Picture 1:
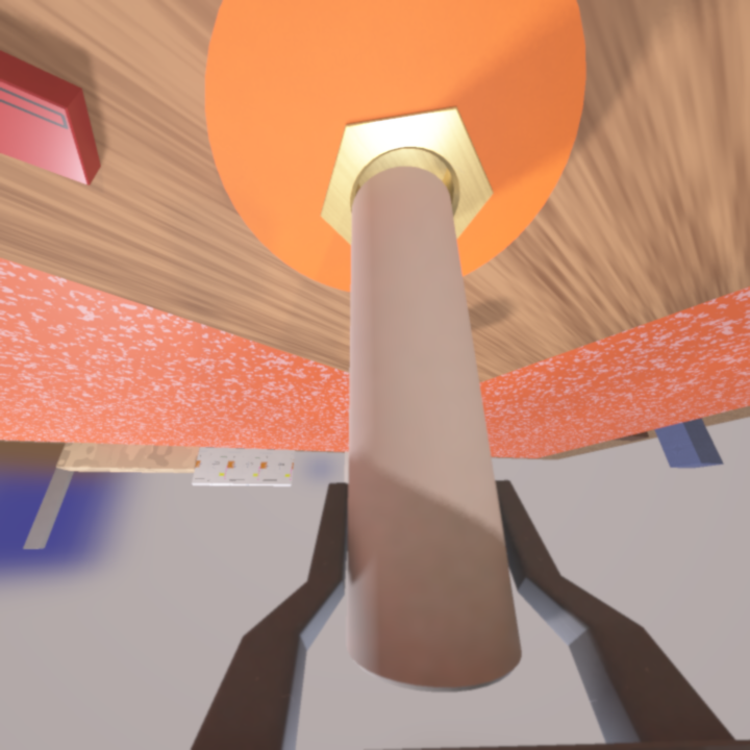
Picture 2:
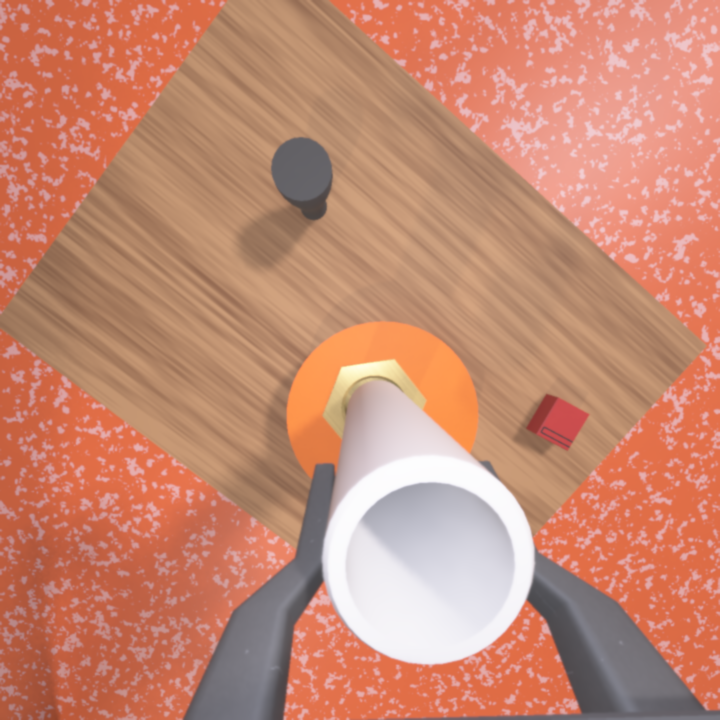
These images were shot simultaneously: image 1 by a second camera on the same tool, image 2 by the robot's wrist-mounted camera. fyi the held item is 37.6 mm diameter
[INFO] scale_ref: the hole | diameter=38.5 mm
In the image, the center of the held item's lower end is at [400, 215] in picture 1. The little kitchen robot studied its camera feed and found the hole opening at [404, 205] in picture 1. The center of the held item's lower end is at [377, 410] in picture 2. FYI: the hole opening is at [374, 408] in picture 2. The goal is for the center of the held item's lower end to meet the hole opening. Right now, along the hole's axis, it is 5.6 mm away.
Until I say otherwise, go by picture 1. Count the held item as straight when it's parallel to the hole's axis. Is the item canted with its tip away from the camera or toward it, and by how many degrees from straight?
Tip toward the camera, 3°
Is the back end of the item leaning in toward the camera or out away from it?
away
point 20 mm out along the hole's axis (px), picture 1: [407, 242]
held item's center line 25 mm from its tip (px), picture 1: [404, 267]
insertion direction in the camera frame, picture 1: [-0.02, -0.91, 0.42]
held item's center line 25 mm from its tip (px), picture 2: [380, 420]
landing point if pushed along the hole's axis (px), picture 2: [377, 408]
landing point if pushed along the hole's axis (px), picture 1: [400, 205]
